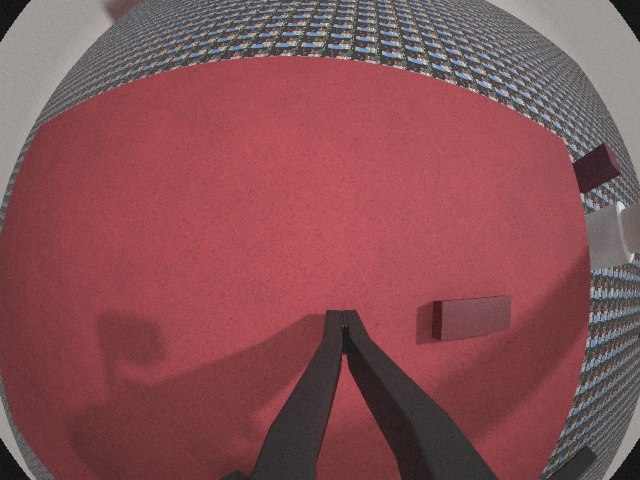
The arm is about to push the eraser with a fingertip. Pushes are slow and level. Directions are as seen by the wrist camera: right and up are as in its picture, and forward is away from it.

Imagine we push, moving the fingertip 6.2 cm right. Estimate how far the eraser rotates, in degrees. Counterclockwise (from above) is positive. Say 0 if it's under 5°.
0
